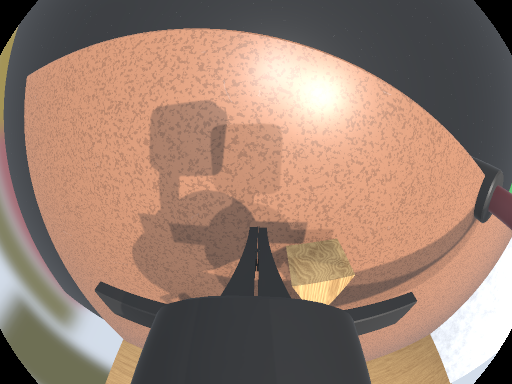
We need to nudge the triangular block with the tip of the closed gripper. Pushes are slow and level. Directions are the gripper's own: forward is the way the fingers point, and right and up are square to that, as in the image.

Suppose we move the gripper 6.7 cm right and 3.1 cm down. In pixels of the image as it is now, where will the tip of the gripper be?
(347, 265)

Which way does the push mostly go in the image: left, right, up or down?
right

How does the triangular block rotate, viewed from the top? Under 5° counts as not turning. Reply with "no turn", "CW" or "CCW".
CW
